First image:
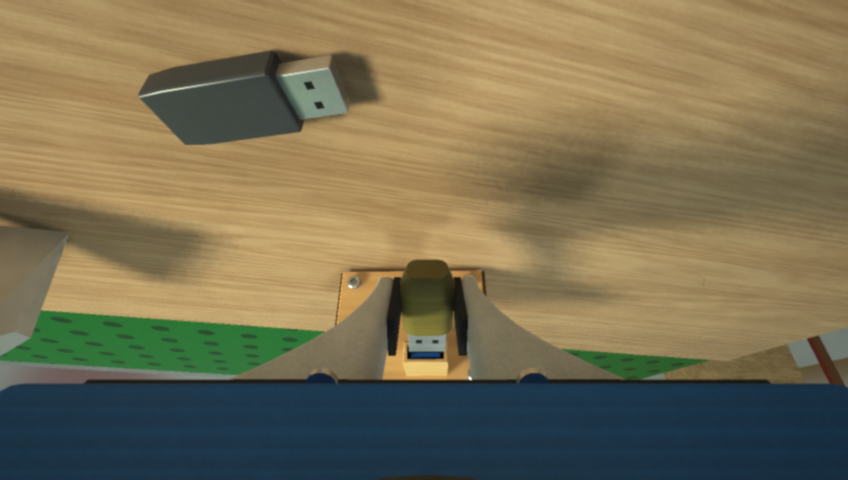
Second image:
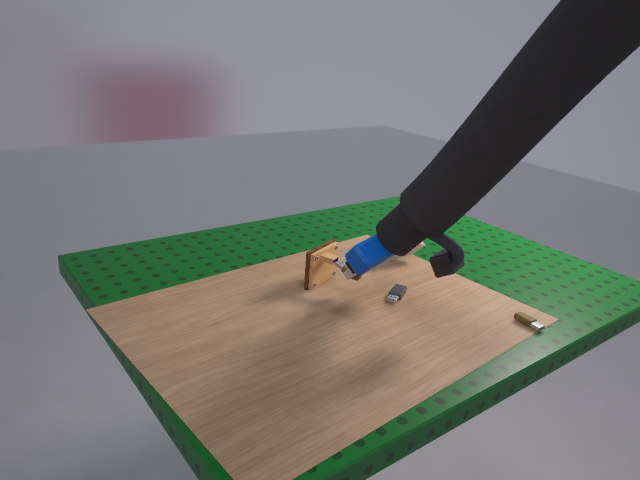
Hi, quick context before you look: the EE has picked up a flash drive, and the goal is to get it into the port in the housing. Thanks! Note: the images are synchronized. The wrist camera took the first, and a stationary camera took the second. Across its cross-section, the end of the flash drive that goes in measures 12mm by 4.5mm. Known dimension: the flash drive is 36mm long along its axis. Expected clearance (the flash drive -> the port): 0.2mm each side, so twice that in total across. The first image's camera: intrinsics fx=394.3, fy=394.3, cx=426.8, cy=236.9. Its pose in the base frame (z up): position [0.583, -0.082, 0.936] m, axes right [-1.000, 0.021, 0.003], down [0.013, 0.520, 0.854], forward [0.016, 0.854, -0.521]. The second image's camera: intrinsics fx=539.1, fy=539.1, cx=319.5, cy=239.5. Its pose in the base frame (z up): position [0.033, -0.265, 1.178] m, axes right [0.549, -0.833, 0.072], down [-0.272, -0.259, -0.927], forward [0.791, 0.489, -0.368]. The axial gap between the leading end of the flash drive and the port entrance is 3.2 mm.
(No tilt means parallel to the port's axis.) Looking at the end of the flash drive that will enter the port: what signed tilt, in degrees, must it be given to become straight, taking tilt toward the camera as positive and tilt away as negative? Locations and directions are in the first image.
-18°

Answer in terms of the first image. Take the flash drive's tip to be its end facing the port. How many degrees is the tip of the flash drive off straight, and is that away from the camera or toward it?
18°, toward the camera

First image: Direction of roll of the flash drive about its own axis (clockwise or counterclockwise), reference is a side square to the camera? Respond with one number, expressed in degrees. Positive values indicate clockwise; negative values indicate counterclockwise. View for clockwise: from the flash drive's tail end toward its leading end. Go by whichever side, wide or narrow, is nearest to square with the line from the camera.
0

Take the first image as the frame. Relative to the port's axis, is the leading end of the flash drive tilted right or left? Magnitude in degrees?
3° left

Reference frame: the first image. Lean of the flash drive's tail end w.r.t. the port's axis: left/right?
Right

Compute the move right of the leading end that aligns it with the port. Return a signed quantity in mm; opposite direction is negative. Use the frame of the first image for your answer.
-0.8

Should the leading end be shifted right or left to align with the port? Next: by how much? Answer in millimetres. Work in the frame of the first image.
0.8 mm left

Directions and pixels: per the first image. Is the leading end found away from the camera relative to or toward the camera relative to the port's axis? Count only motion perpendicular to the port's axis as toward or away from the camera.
Away

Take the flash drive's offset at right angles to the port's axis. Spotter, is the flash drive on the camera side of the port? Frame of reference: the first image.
No

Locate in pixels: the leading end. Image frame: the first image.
(427,346)

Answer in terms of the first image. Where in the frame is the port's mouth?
(425,351)

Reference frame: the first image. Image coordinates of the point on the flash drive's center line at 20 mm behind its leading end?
(427,307)

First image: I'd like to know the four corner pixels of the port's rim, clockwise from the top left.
(407,344), (443,344), (444,359), (406,359)

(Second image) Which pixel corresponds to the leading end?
(337,262)

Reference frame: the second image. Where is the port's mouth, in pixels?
(335,260)

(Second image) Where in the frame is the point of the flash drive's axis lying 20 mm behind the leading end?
(349,270)

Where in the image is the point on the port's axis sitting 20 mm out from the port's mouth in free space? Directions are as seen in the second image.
(349,264)

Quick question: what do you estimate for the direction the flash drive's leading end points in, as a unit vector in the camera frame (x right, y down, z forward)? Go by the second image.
[-0.76, -0.54, 0.37]

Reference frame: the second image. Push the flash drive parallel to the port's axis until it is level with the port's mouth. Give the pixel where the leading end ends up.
(335,261)

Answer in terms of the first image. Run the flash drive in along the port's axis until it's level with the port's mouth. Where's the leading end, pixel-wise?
(427,348)
